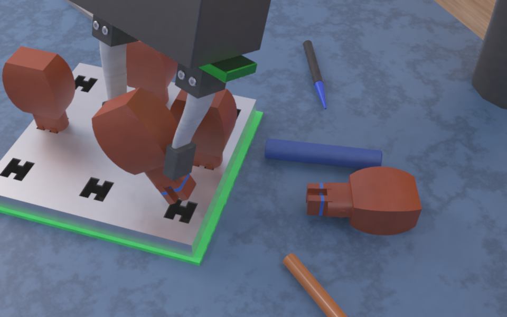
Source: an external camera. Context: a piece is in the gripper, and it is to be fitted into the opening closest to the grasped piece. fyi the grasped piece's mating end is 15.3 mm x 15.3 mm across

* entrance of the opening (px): [180, 210]
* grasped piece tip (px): [183, 194]
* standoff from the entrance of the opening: 15 mm
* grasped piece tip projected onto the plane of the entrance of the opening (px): [184, 208]
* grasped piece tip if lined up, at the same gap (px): [179, 196]
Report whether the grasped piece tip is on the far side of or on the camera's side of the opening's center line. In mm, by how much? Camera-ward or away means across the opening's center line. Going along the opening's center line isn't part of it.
far side, 1 mm
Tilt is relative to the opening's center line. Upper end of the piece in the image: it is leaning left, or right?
left
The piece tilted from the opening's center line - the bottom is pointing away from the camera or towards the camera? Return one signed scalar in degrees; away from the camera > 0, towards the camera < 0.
-23
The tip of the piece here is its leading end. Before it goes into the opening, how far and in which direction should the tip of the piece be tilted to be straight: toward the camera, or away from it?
23° away from the camera
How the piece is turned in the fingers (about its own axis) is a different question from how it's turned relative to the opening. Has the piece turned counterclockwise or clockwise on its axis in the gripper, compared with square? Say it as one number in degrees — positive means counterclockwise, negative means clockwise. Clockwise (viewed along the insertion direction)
29
